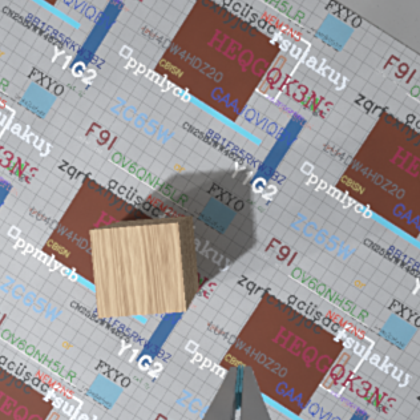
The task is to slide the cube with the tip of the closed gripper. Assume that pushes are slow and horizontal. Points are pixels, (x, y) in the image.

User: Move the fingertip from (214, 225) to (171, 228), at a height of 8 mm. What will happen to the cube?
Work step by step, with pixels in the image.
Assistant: In the image, it goes mostly left.
The center of mass is at (149, 262). Projected to the push's height, it's at (156, 257).
The push's line passes above the center of mass.
Pushing left, above the center of mass, turns it counterclockwise.
Answer: It slides, and turns counterclockwise by about 25° (seen from above).
